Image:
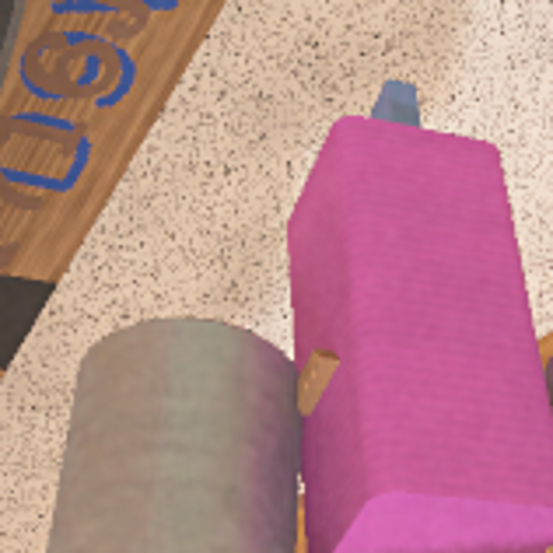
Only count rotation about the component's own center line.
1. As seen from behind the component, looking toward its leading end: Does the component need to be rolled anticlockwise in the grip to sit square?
Yes
